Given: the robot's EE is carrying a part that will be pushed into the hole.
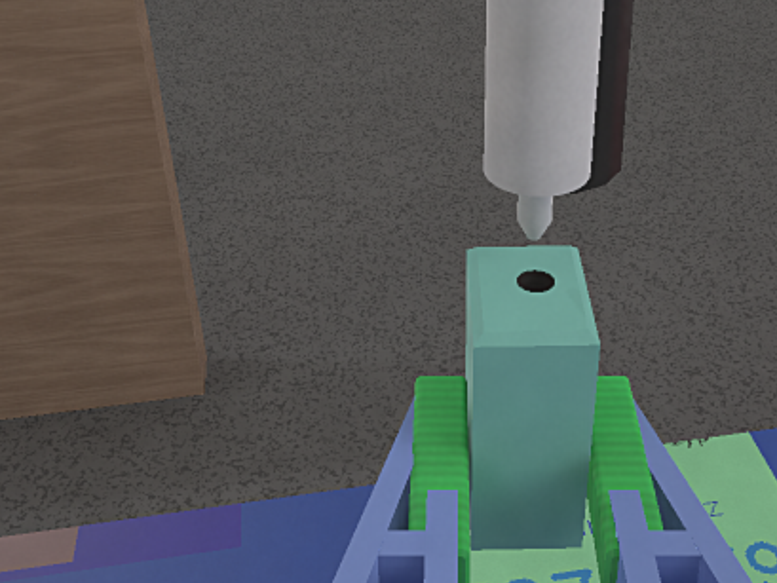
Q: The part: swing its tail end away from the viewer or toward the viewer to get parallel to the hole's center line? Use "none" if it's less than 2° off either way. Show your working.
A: Tip at x=533, y=236
20 mm back along its center line: x=541, y=75
If it were straight, that would be at x=541, y=75
The difference has a component of 0.0 px away from the viewer
At about 3.98 px/mm, that's 0.0 / 3.98 = 0.0 mm
Its tail end leans asin(0.0 / 20) = 0° that way
Answer: none
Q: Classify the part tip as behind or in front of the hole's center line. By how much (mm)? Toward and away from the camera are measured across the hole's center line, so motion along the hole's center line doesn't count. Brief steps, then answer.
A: Tip at x=533, y=236, hole at x=535, y=281
Gap along the axis ≈ 3.5 mm
Pushed straight in, it lands at x=532, y=262
Its miss has a component of 18.8 px away from the viewer
Scale that way ≈ 5.06 px/mm
Offset = 18.8 / 5.06 = 3.7 mm
Answer: Behind, 3.7 mm
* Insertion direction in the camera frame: [0.00, 0.87, 0.50]
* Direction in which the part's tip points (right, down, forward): [0.00, 0.87, 0.50]
